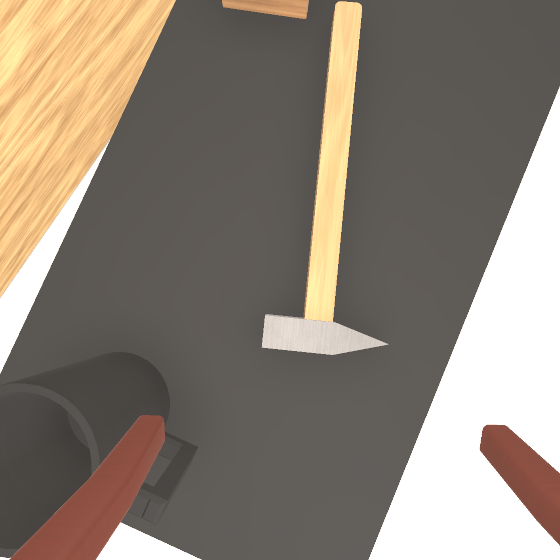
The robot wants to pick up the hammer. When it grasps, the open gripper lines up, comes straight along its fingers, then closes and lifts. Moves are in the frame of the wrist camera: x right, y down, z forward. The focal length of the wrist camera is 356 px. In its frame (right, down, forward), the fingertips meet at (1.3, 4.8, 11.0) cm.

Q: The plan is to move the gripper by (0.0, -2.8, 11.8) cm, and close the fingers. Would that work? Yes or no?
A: No
